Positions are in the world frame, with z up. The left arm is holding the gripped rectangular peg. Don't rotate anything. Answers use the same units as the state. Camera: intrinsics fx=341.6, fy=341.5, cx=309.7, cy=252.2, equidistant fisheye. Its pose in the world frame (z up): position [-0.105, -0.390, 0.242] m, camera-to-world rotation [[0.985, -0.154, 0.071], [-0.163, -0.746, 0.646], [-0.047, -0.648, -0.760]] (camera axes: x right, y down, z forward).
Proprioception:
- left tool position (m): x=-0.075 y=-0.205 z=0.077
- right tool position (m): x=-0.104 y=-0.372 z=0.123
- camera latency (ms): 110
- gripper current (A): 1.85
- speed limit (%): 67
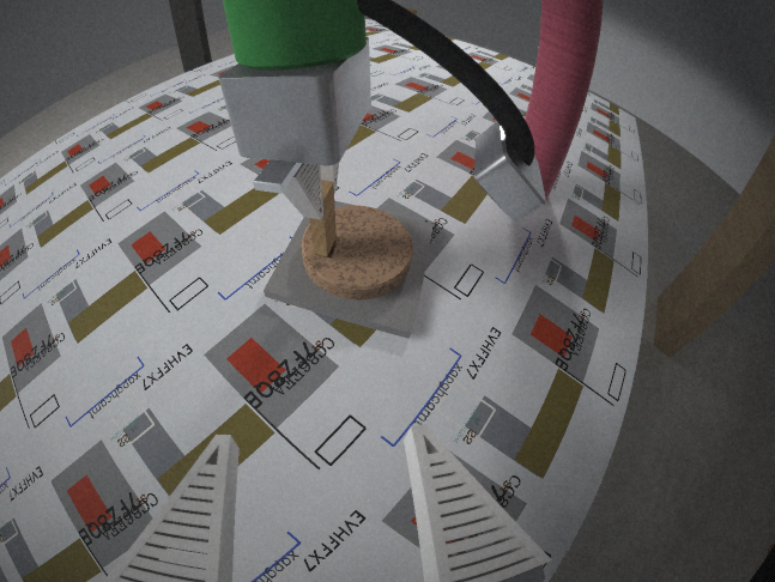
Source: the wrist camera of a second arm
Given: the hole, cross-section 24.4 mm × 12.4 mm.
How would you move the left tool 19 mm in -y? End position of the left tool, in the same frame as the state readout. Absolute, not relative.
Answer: x=-0.075 y=-0.224 z=0.077
